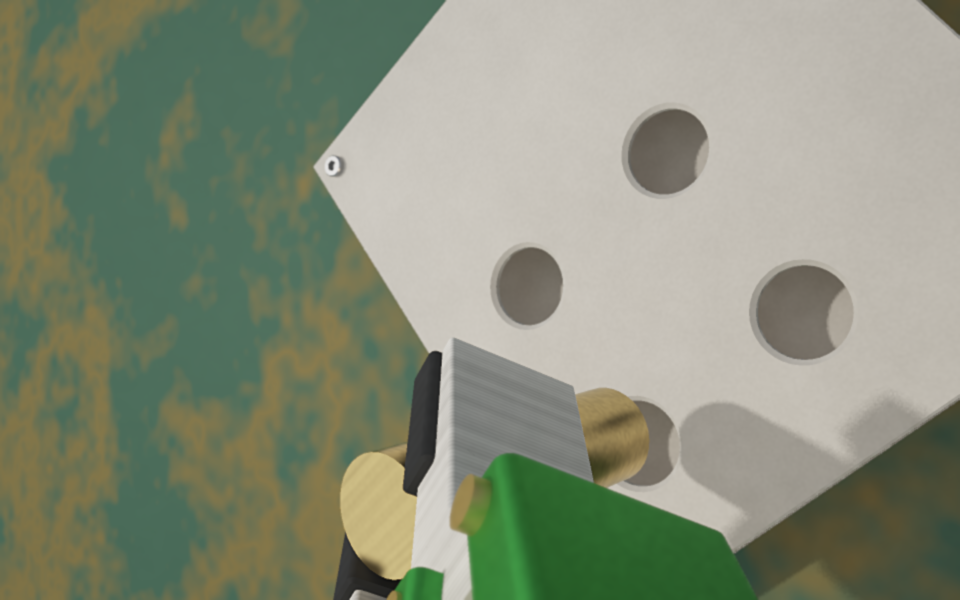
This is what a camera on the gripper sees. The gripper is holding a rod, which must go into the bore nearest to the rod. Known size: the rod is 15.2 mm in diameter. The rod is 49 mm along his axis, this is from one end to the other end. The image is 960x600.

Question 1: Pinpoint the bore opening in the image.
(637, 443)

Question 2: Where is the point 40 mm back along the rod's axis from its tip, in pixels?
(434, 496)

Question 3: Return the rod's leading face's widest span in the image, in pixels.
96 px

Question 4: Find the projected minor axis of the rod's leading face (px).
77 px

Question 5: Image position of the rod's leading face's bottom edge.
(621, 480)

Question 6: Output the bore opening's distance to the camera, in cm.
16.3 cm

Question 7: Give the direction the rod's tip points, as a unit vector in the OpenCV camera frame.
[0.65, -0.08, 0.75]

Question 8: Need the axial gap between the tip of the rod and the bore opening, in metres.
0.0180 m

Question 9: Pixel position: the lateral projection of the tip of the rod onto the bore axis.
(589, 455)

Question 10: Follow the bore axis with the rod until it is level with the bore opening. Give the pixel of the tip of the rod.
(653, 424)

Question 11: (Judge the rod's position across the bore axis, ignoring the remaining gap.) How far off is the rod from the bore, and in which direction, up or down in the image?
2.6 mm up

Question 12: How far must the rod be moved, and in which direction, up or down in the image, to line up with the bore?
2.6 mm down

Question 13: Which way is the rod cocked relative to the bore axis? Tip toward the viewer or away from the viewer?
toward

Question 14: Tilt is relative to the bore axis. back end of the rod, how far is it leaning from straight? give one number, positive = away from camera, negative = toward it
+8°

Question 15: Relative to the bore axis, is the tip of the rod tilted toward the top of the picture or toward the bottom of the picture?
up

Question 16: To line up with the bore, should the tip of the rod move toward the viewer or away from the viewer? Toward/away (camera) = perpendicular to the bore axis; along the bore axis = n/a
away

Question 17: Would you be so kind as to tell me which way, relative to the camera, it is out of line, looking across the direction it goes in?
Toward the camera
